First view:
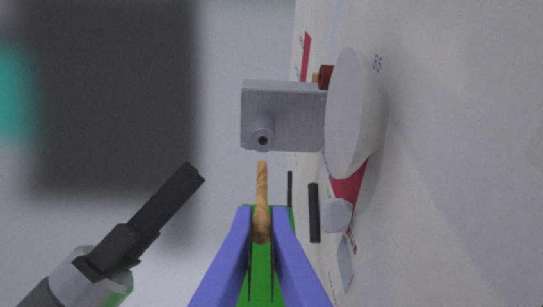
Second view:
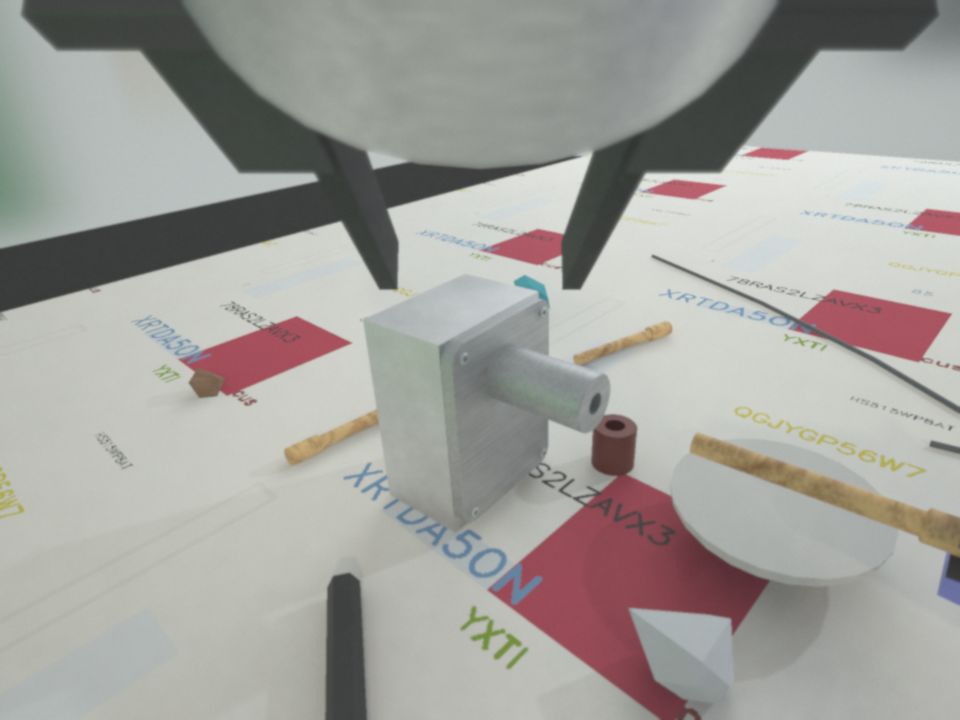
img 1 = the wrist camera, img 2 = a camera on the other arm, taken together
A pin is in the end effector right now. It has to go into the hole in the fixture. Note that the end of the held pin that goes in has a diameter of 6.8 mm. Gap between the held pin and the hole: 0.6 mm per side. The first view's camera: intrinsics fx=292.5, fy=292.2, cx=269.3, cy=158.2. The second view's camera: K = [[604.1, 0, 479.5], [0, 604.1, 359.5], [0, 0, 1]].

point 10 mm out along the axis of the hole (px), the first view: (262, 145)
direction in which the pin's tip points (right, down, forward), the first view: [-0.02, -0.46, 0.89]
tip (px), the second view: (694, 442)
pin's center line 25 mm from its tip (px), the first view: (262, 182)
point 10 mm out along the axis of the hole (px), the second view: (621, 413)
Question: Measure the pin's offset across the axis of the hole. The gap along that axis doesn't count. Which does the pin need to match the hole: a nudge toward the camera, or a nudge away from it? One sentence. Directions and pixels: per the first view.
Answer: It needs a nudge toward the camera.
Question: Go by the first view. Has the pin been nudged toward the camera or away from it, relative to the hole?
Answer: Away from it
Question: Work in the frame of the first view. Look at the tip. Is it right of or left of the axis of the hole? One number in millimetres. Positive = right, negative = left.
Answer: -0.3
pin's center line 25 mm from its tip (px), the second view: (780, 473)
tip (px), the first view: (262, 164)
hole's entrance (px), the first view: (262, 140)
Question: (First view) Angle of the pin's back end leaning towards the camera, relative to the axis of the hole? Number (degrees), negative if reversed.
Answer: 0
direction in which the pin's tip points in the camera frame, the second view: [-0.77, -0.27, 0.58]
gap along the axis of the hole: 35.9 mm
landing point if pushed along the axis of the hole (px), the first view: (262, 143)
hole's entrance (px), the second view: (595, 403)
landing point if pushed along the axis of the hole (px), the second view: (591, 406)
